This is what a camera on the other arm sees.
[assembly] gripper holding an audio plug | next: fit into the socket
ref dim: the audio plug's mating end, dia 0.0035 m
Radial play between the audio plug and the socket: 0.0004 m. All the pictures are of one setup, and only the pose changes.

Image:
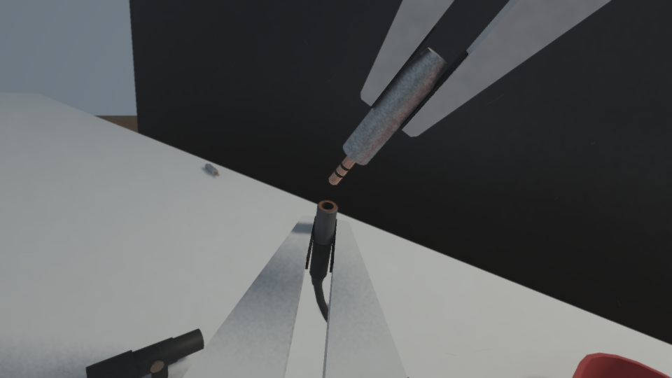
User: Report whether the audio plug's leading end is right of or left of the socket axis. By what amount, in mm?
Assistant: 0.4 mm right
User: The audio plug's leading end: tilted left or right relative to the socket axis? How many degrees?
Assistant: 26.2 degrees left
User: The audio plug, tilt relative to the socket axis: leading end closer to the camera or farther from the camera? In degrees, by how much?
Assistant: 4.5 degrees farther
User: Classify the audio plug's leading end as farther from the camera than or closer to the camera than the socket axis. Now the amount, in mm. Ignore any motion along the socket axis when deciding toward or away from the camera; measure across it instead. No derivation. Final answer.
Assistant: 5.6 mm farther
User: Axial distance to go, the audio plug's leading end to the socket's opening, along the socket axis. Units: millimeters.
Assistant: 6.4 mm

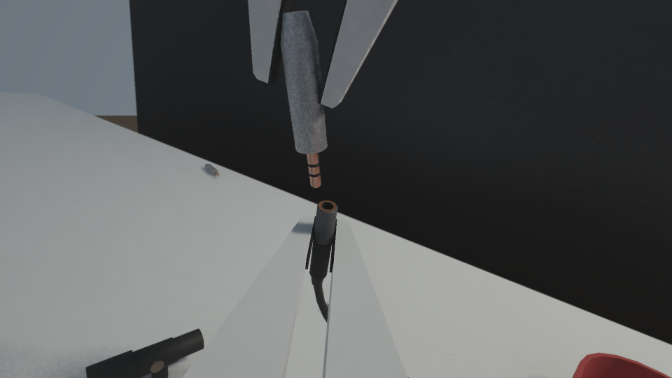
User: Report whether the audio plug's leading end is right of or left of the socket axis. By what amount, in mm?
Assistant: 4.7 mm left
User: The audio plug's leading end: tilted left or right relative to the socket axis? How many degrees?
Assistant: 11.3 degrees right
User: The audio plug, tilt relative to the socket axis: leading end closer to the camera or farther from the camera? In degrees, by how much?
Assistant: 1.9 degrees closer
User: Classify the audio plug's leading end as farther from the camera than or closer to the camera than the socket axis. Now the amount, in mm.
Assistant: 1.0 mm farther
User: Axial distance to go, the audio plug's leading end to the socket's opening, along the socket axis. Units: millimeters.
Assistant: 7.1 mm

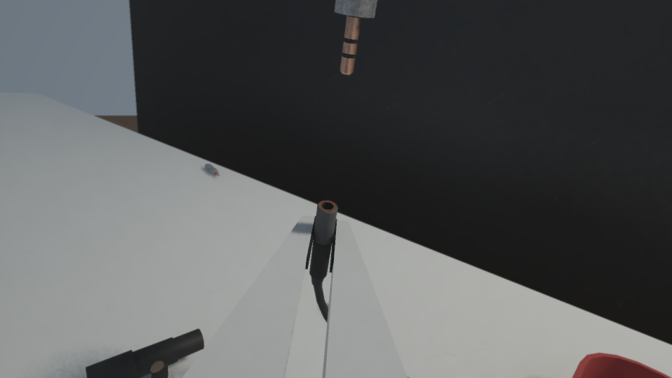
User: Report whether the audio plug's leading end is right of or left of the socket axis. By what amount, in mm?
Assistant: 0.0 mm
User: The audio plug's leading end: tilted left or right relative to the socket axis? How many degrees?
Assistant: 0.0 degrees
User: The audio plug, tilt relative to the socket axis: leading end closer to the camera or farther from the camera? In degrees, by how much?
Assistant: 0.0 degrees
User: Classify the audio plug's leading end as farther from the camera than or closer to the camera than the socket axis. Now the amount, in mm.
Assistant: 0.0 mm
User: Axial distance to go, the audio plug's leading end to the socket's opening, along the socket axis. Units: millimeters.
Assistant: 44.6 mm

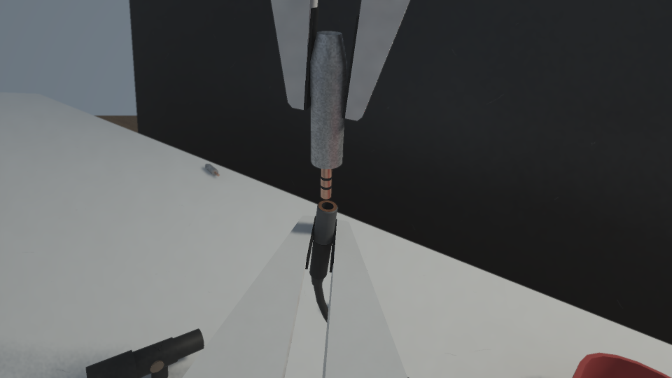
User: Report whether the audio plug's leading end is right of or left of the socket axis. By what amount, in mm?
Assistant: 0.9 mm left
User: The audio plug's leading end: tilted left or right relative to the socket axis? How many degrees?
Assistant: 5.2 degrees right
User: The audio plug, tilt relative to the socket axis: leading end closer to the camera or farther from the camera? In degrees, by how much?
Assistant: 0.6 degrees farther
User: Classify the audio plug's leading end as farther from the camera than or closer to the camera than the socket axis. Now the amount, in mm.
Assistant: 0.9 mm farther
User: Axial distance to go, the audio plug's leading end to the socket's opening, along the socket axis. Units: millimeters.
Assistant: 3.0 mm

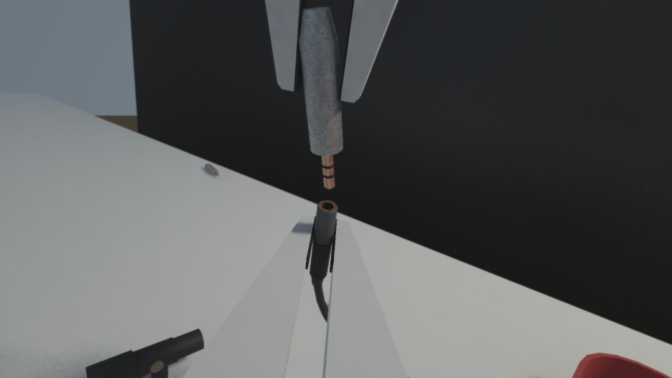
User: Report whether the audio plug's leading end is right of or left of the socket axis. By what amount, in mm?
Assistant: 0.2 mm left
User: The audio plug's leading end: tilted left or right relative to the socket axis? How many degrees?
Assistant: 10.2 degrees right
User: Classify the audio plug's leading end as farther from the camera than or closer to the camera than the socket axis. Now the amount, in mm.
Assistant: 1.0 mm closer
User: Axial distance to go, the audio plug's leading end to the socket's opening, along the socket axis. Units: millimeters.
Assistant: 8.6 mm

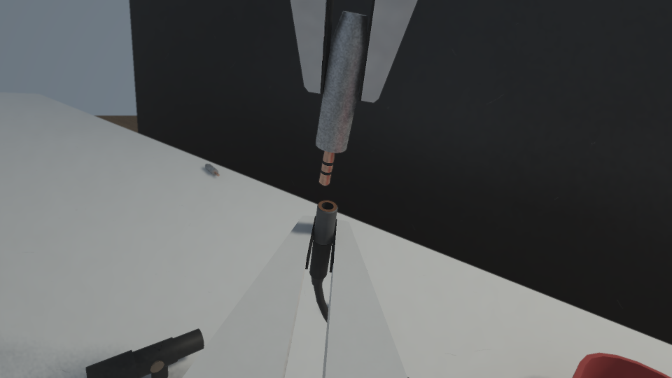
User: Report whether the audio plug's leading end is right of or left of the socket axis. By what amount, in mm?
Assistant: 2.2 mm left
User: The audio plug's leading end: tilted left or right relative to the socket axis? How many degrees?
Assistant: 2.7 degrees left
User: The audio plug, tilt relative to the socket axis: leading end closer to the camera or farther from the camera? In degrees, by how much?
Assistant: 1.9 degrees closer
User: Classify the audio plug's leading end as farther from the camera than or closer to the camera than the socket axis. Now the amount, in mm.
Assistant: 2.1 mm farther
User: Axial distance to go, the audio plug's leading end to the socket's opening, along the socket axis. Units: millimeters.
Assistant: 7.7 mm

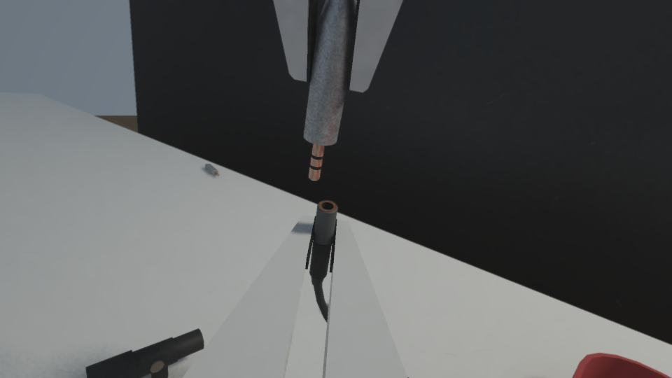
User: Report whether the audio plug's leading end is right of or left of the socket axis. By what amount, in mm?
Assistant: 5.6 mm left
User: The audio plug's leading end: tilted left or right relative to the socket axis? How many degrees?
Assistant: 2.5 degrees left
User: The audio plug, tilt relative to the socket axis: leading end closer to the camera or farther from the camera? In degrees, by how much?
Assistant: 1.3 degrees closer
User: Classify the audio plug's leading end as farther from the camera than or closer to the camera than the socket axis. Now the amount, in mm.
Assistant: 2.6 mm closer
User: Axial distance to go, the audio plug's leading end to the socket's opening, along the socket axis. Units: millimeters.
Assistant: 12.0 mm

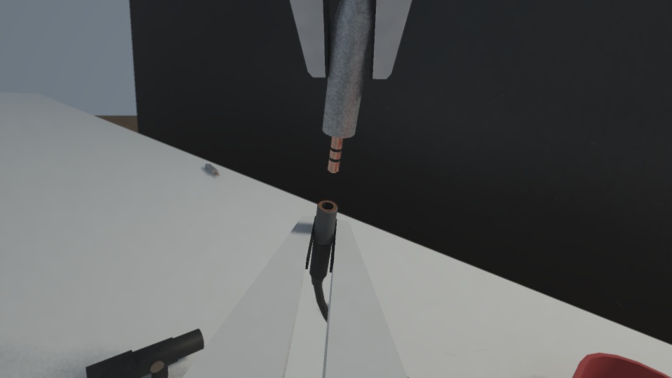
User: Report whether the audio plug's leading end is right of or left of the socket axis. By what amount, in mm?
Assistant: 0.2 mm right
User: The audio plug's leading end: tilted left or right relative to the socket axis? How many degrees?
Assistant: 0.0 degrees
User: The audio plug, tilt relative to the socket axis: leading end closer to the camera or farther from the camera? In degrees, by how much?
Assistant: 0.0 degrees
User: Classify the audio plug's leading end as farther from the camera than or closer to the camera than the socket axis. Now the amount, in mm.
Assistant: 1.3 mm farther
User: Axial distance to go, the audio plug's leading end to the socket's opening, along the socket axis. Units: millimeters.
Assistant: 13.4 mm
